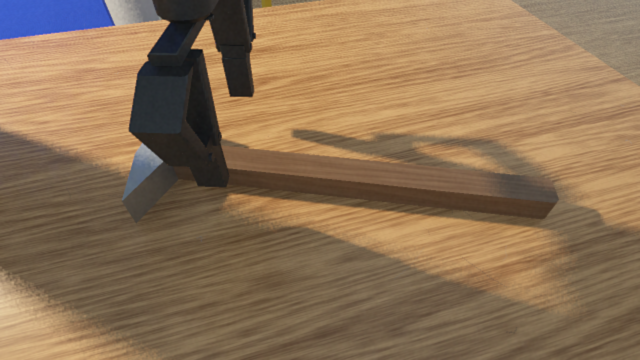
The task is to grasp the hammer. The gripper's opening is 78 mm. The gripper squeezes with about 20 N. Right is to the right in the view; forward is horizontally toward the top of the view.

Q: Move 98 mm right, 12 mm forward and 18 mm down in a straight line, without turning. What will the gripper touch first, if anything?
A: The hammer
